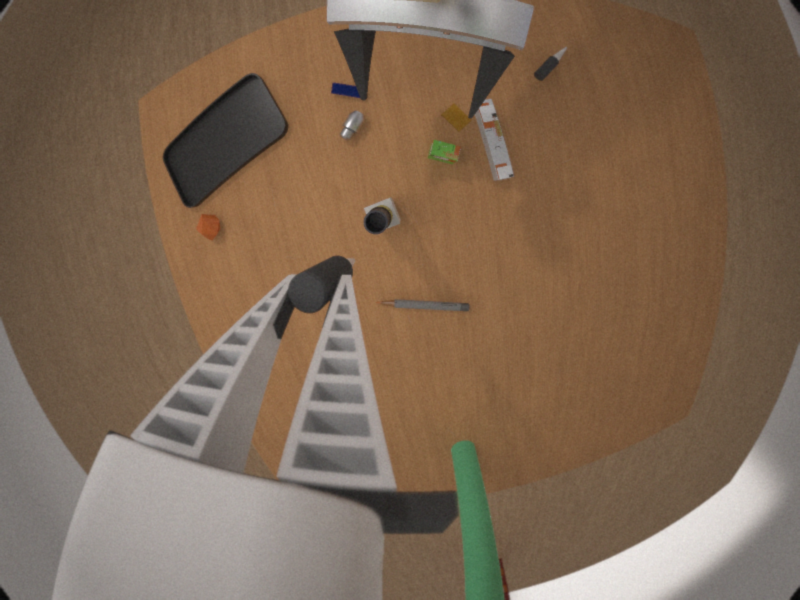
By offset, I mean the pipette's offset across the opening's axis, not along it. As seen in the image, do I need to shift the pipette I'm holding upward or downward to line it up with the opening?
upward
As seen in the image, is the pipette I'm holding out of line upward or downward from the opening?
downward
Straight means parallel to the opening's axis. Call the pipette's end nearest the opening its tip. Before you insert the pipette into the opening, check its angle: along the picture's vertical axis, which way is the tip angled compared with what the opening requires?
Down
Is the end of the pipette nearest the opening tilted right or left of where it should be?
right
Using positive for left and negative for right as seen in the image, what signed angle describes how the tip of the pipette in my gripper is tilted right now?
-3°
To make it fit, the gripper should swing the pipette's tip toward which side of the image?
Left
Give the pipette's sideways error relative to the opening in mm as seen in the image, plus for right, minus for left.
-8.1 mm
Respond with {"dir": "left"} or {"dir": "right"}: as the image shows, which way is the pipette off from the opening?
{"dir": "left"}
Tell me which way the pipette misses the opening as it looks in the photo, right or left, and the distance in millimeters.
Left, 8.1 millimeters
